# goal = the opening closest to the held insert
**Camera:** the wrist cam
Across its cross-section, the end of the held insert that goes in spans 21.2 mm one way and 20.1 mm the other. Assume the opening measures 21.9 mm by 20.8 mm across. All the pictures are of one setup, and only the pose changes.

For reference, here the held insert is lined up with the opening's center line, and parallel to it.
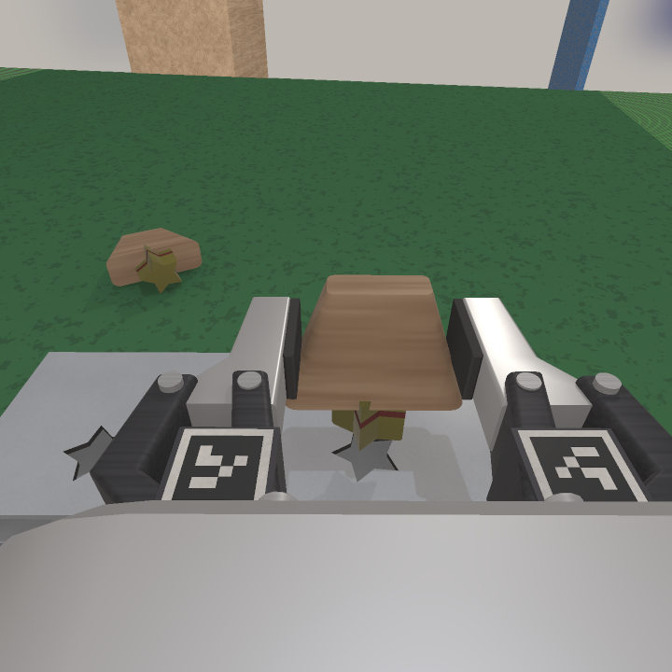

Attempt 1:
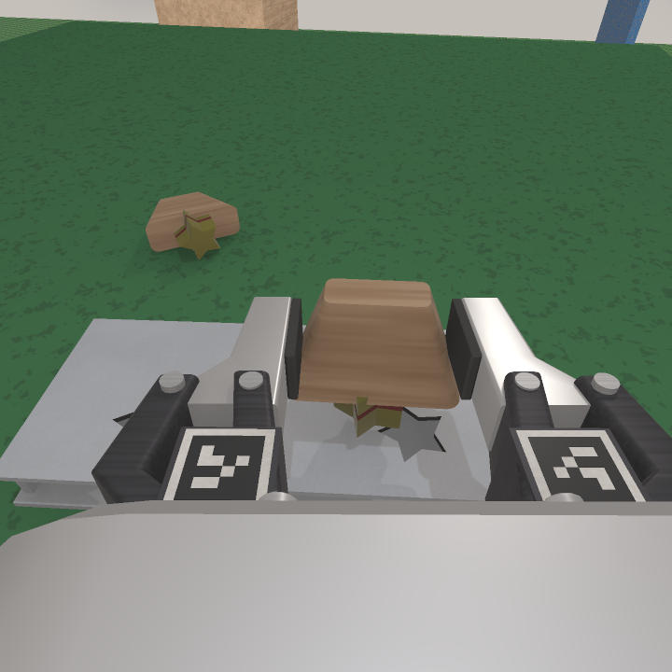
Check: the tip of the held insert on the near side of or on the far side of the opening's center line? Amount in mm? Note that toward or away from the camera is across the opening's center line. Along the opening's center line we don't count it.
far side, 1.3 mm

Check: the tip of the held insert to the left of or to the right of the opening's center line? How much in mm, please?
left, 14.3 mm

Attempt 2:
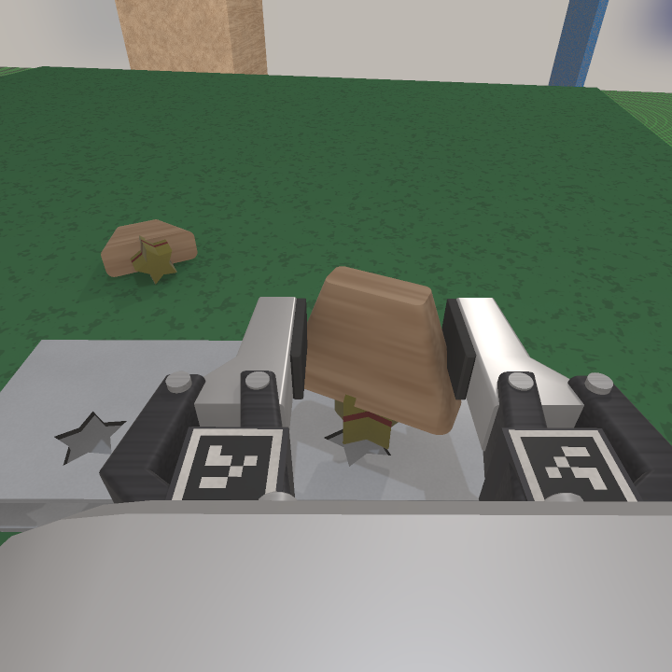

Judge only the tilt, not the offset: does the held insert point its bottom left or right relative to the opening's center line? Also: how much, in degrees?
0°

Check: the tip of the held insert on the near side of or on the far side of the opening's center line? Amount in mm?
near side, 2.2 mm

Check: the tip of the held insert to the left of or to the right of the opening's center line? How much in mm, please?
right, 2.3 mm

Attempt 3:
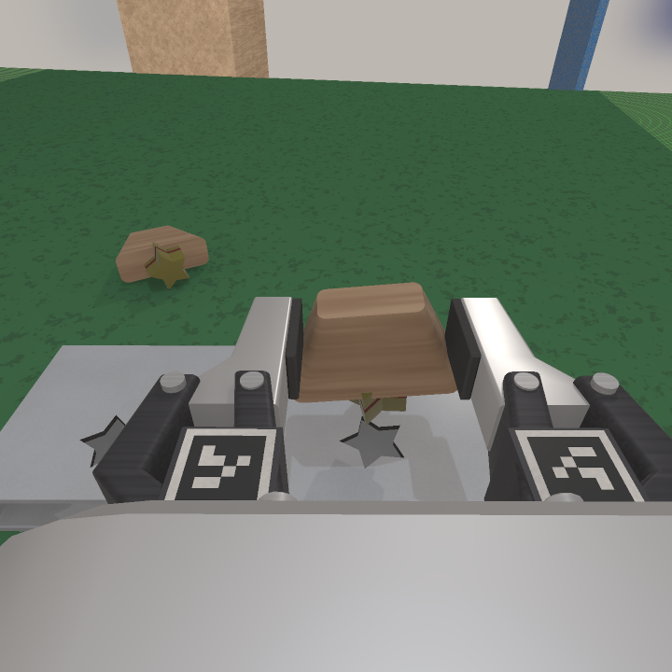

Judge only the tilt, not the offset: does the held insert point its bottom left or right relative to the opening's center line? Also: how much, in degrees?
right, 3°

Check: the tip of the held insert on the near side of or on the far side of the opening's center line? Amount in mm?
far side, 5.8 mm

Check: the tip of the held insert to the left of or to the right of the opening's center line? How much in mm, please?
left, 0.9 mm

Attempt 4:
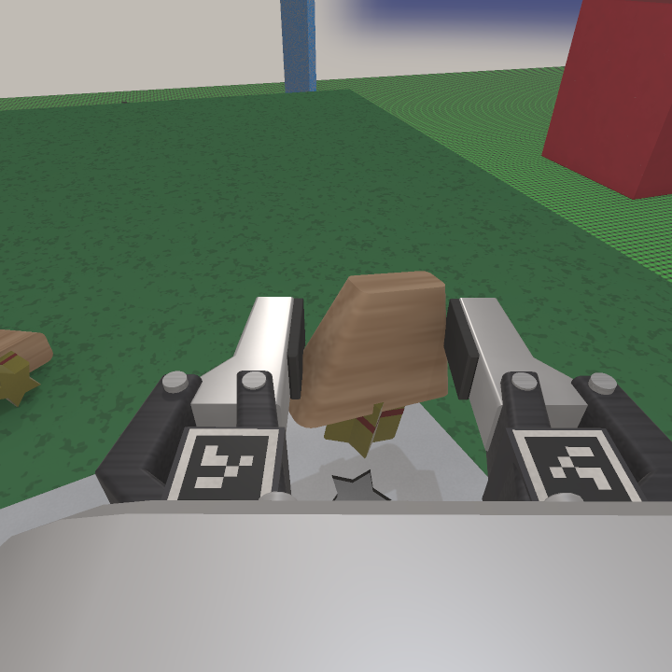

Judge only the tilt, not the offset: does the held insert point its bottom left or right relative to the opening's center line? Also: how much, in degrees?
left, 10°

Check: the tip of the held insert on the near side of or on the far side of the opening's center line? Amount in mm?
far side, 1.9 mm

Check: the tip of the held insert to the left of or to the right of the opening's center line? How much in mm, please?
left, 1.0 mm
